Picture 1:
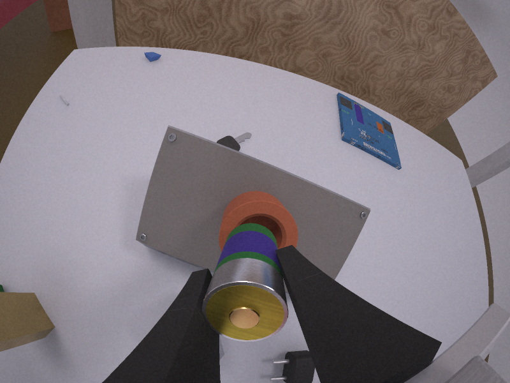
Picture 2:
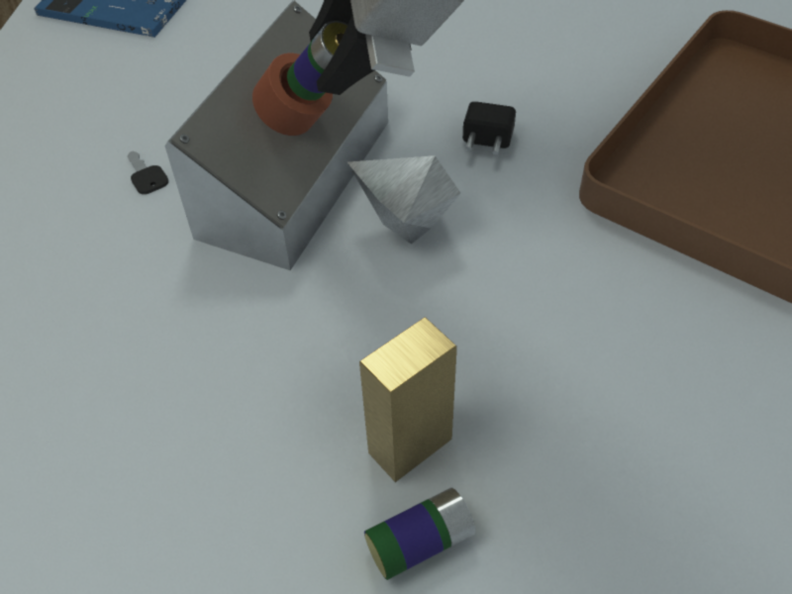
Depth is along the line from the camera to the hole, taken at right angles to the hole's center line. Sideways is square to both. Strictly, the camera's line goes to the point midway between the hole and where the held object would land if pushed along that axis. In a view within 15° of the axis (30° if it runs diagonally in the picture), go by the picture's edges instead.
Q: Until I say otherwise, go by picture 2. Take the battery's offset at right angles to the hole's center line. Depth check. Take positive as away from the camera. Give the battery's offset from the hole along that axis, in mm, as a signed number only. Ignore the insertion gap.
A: -4.6
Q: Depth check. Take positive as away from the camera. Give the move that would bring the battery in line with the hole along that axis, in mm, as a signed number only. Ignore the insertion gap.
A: +4.6
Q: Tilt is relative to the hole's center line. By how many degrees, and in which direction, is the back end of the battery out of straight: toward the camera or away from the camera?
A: 6°, toward the camera
